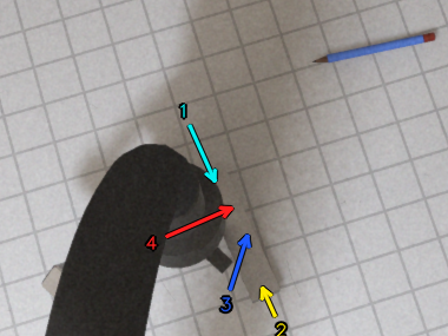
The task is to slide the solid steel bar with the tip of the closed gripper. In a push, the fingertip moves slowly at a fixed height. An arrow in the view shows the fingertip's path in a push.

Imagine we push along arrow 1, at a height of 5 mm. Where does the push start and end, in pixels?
From (189, 125) to (214, 180)

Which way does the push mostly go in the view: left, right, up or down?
down

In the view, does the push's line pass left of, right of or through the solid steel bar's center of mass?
Through it

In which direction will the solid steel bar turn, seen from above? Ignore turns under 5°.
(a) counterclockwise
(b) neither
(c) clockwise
b
